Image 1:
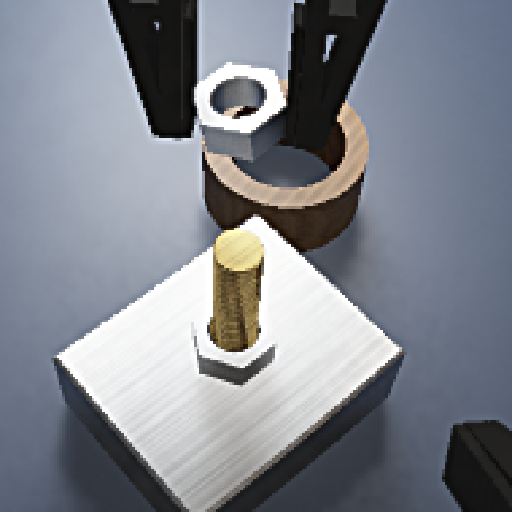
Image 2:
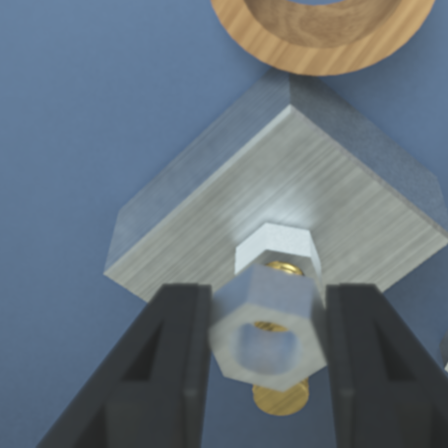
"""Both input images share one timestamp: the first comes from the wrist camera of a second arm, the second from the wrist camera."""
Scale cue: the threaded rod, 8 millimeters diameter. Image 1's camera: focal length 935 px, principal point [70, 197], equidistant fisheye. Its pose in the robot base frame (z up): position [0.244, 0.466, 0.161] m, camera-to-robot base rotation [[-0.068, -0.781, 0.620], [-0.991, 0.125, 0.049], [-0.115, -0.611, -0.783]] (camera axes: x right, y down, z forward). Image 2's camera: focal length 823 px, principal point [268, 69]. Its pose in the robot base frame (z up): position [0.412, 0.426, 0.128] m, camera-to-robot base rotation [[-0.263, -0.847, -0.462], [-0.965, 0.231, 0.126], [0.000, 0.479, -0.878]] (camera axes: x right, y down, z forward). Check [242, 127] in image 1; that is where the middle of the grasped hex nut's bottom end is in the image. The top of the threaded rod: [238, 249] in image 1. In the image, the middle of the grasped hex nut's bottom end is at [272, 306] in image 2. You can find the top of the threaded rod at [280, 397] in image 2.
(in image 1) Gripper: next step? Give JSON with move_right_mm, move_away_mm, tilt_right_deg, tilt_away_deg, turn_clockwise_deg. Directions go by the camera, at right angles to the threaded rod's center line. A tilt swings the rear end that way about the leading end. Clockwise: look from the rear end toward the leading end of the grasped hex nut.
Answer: {"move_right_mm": 0.2, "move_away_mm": -20.6, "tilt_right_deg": 7, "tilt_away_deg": 0, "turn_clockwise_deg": 0}

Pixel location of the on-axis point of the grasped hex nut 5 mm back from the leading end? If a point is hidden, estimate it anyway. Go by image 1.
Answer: [239, 105]

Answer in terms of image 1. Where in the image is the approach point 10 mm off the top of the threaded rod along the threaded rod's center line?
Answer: [240, 207]

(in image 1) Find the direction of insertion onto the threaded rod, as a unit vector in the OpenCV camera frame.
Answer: [0.12, 0.61, 0.78]

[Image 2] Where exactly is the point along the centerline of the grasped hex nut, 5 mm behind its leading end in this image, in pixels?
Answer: [267, 336]

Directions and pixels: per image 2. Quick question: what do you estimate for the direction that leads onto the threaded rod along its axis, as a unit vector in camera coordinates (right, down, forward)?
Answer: [0.00, -0.48, 0.88]

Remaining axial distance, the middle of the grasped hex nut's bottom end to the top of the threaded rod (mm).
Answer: 3 mm

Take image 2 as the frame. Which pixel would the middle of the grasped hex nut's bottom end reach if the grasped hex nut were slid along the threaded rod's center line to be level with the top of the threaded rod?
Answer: [272, 287]

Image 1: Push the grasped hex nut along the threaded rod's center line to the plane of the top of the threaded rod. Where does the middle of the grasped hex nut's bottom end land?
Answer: [242, 141]
